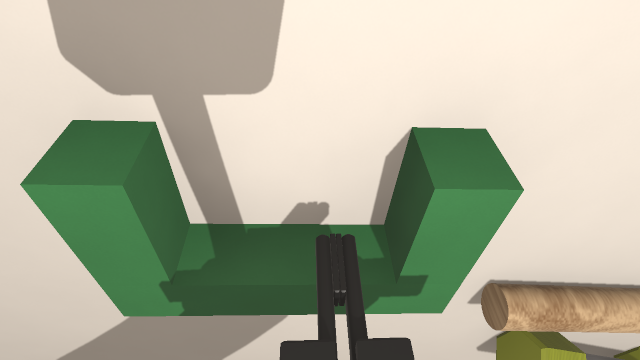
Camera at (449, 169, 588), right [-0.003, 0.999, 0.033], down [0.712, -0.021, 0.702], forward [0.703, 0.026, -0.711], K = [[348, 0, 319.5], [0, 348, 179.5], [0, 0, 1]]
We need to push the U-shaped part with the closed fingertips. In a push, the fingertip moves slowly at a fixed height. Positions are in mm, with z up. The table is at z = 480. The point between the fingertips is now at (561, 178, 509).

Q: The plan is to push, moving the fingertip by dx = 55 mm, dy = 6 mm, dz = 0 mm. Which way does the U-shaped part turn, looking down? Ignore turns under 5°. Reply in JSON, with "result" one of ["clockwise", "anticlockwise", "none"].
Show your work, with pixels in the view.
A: The push goes from (334, 241) to (343, 305).
In the view, it goes mostly down.
The center of mass is at (287, 246). Projected to the push's height, it's at (286, 269).
The push's line passes right of the center of mass.
Pushing down, right of the center of mass, turns it clockwise.
Answer: {"result": "clockwise"}
